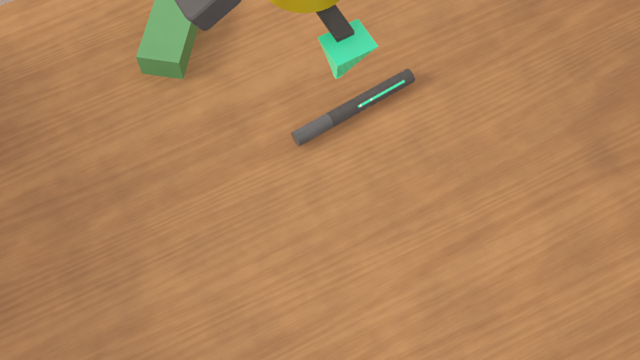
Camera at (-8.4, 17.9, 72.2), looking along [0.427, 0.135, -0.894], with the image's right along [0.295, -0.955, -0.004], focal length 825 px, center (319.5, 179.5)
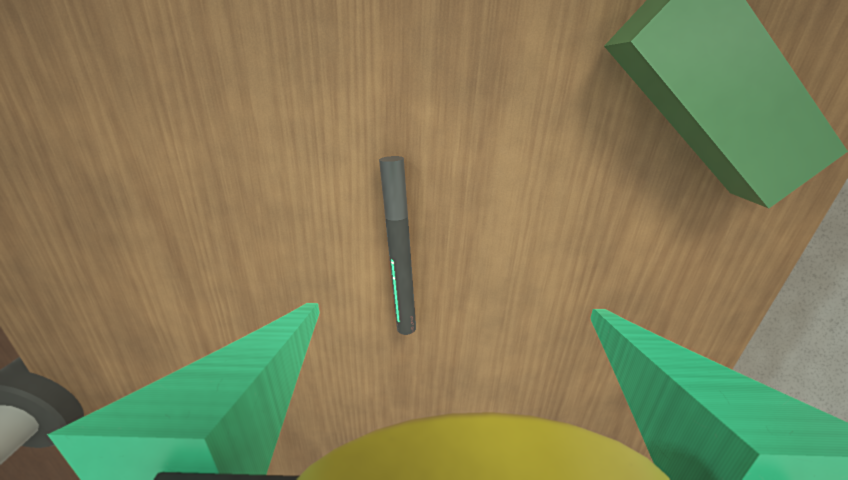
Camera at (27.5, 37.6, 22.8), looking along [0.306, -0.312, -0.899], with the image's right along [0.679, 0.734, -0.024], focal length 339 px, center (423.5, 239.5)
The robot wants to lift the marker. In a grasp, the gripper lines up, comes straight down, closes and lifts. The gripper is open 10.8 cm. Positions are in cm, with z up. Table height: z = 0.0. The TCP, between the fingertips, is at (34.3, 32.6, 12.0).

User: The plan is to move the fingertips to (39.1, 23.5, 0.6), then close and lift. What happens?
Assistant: It's held firmly, and lifts cleanly.

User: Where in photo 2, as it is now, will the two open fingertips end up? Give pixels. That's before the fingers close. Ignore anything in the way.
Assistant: (335, 317) and (466, 320)

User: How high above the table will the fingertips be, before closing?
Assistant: 0.6 cm

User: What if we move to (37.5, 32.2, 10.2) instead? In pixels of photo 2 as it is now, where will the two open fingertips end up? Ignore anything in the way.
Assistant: (376, 330) and (605, 335)

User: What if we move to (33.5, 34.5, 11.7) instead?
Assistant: (337, 265) and (624, 270)

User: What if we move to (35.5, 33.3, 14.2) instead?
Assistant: (340, 359) and (658, 366)

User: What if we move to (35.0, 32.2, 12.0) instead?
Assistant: (326, 323) and (592, 329)
